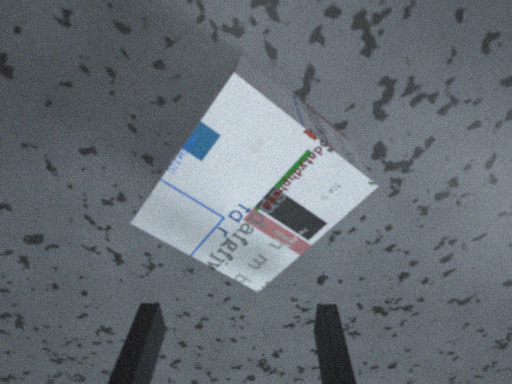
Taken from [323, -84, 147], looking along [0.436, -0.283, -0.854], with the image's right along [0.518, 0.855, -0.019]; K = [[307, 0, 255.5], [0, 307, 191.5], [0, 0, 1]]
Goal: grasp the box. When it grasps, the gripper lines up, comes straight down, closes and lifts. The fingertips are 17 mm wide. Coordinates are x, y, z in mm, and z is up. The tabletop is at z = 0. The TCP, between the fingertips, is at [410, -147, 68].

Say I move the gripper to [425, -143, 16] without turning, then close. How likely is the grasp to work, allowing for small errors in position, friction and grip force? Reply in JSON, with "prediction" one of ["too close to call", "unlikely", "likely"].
{"prediction": "unlikely"}

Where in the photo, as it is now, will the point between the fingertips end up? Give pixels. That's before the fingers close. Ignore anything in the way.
[264, 250]

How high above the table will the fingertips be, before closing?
16 mm

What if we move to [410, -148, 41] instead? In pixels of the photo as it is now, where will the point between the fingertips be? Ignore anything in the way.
[240, 269]

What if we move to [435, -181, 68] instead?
[205, 369]

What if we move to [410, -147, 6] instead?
[245, 223]

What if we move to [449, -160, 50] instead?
[260, 336]
